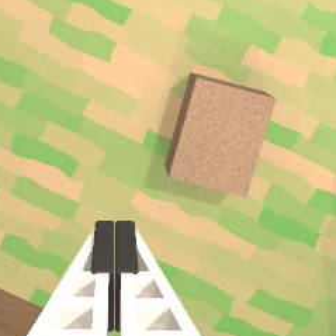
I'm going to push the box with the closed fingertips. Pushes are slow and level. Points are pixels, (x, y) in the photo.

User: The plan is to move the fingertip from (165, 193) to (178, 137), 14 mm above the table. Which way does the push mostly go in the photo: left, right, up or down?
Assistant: up

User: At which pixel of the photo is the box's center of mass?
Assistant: (217, 133)

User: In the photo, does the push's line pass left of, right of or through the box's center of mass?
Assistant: Left of it

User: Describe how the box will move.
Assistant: It slides, and turns clockwise by about 25° (seen from above).
